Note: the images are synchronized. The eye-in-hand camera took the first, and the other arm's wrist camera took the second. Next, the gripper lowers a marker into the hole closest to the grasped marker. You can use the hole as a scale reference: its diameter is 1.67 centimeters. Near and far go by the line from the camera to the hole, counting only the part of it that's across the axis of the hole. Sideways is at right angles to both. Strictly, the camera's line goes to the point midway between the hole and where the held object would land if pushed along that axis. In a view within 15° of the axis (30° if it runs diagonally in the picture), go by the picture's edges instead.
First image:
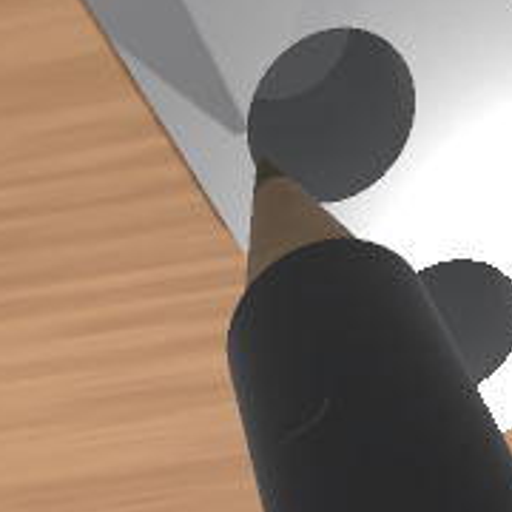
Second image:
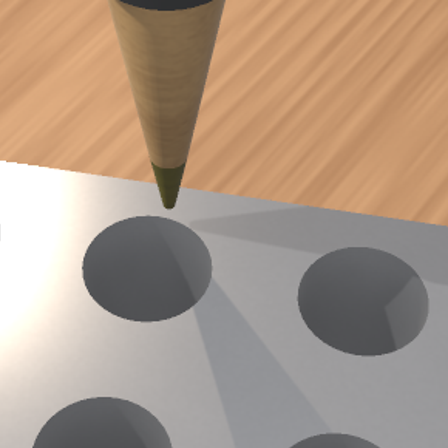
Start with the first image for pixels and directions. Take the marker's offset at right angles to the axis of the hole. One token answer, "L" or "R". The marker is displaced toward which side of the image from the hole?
L
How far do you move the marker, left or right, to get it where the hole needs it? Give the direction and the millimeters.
7.5 mm right
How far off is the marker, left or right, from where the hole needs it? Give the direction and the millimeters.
7.5 mm left
